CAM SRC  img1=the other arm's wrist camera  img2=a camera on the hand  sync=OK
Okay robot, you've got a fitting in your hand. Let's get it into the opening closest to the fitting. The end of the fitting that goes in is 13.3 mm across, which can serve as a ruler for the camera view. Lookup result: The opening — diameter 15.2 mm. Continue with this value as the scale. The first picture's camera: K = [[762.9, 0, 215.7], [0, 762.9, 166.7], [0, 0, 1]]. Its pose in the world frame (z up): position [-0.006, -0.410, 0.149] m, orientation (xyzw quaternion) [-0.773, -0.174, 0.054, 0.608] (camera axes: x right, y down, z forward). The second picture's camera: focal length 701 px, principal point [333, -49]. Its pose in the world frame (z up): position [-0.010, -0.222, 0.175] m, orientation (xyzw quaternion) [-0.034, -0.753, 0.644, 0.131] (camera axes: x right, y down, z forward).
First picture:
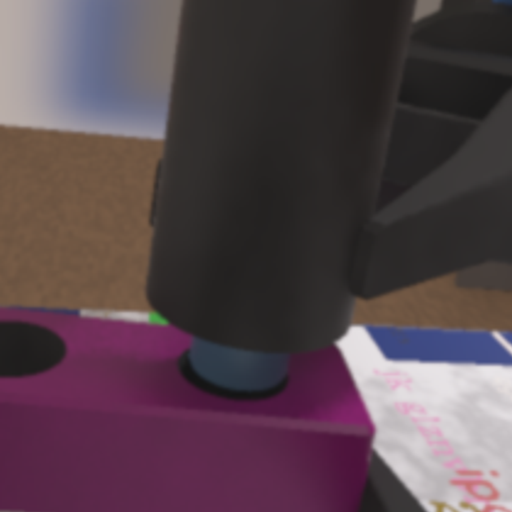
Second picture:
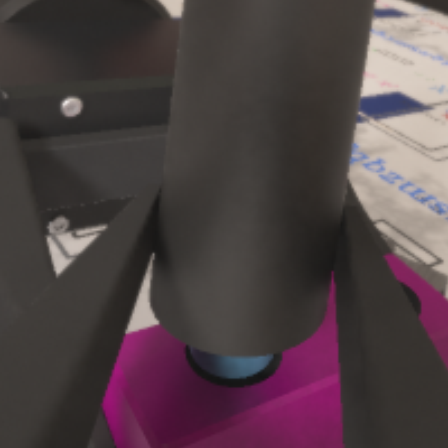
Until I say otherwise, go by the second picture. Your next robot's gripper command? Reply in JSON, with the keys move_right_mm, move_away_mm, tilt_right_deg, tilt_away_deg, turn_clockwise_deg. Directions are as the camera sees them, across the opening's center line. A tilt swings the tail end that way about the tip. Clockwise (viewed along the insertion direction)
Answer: {"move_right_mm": 0.4, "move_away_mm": 0.4, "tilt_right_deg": 0, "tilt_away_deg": 0, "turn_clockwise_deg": 0}
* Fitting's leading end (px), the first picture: [237, 364]
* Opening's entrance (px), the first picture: [233, 369]
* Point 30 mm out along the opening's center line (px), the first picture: [268, 155]
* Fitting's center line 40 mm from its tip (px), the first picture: [286, 70]
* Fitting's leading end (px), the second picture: [232, 347]
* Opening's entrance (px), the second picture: [234, 350]
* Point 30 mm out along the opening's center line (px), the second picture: [258, 170]
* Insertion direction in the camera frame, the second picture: [-0.14, 0.98, 0.14]
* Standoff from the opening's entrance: 0.7 mm
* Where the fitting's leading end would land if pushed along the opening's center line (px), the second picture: [231, 351]
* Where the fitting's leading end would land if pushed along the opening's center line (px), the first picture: [236, 369]
